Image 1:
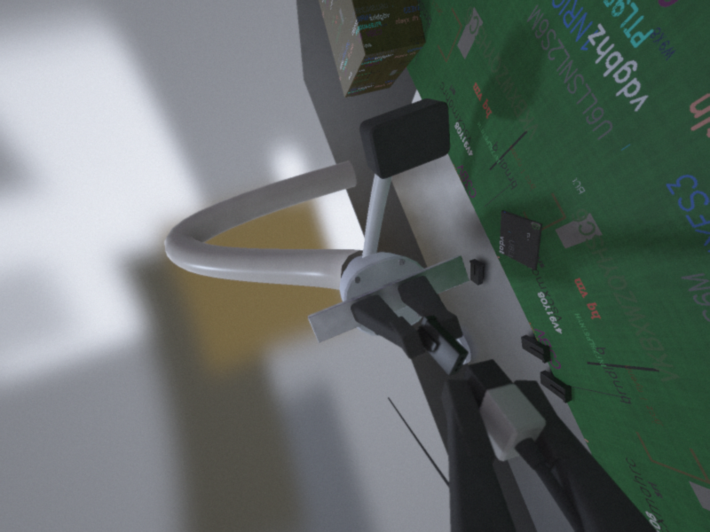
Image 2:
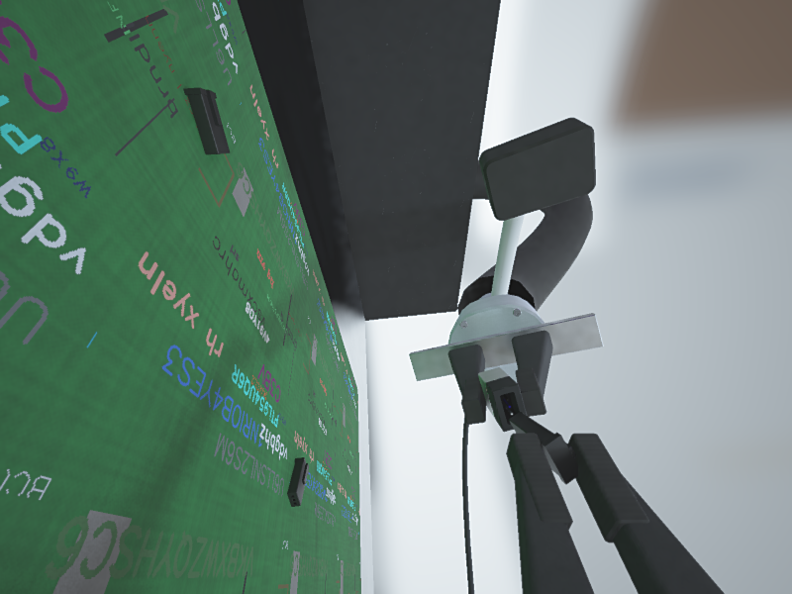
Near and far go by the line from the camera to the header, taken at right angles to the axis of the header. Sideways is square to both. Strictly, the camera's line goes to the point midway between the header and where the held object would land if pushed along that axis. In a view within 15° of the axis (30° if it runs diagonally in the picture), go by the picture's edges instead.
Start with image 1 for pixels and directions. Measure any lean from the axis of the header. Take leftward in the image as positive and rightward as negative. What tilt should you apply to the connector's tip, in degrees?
8°
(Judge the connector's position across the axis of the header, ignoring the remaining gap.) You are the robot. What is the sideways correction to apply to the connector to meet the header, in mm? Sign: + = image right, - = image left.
+2.0 mm
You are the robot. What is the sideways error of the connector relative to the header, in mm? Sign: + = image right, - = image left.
-2.0 mm
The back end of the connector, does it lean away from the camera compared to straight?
No
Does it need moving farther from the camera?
No.
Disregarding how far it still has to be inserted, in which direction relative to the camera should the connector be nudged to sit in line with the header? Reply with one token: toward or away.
toward
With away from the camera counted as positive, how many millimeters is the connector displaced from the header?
3.3 mm
